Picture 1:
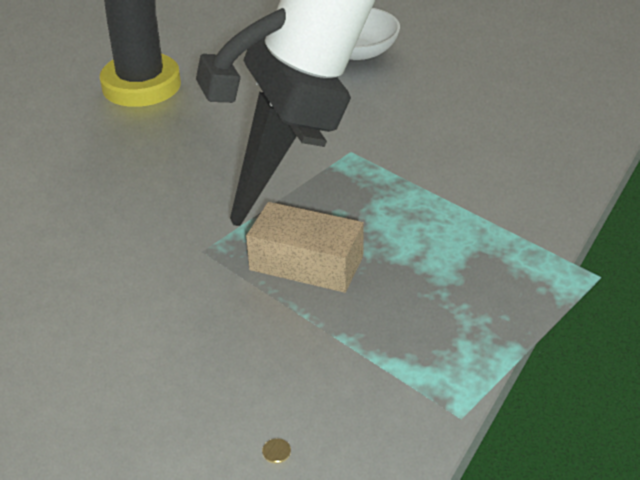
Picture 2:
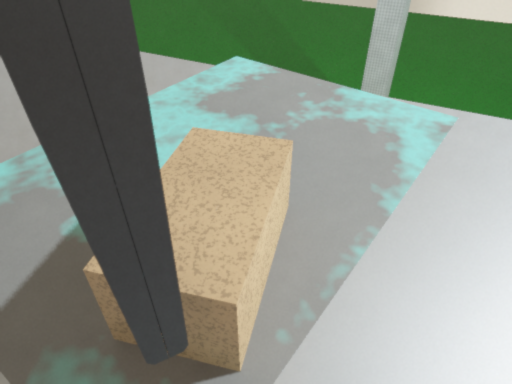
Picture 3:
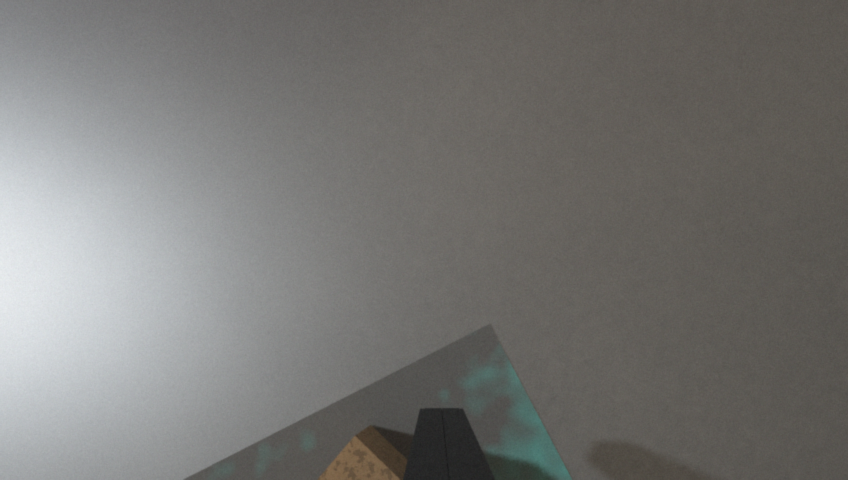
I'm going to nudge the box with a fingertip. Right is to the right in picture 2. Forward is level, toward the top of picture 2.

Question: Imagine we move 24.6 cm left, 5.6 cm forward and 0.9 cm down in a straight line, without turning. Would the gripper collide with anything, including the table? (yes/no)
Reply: no
